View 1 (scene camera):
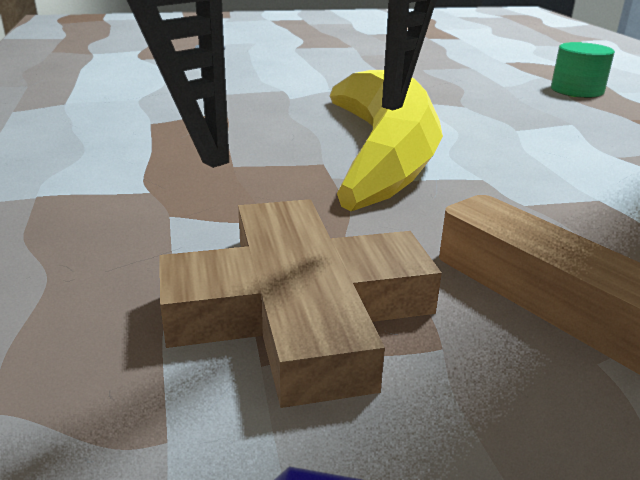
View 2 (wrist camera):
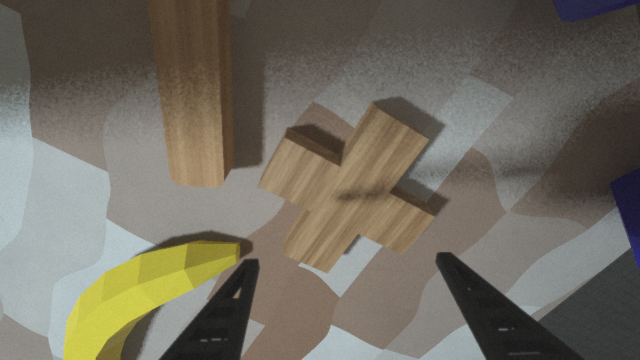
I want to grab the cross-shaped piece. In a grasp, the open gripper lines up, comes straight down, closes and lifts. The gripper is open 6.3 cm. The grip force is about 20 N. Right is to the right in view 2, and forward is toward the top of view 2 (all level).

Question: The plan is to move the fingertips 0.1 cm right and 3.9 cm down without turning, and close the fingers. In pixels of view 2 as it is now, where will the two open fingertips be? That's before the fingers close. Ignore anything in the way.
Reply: (273, 206) and (407, 202)

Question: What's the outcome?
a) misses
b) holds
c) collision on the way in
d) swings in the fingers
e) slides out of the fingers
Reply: a
